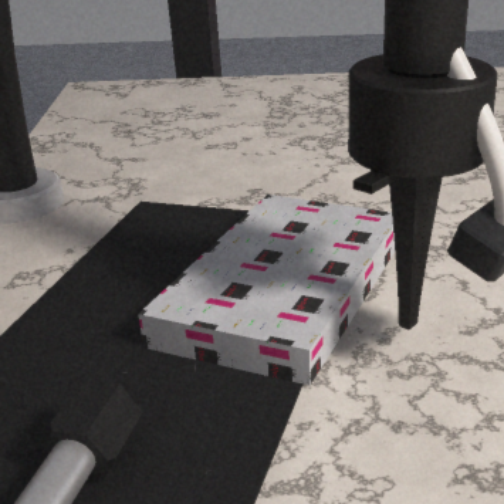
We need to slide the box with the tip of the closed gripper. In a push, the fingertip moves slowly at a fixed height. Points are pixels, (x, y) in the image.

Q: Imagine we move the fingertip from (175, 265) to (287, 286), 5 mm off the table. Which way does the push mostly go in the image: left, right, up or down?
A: right

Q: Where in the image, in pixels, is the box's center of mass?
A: (285, 274)

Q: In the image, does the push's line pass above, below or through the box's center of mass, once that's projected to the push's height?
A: Through it

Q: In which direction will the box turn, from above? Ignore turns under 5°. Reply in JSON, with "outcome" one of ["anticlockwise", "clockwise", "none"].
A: {"outcome": "none"}
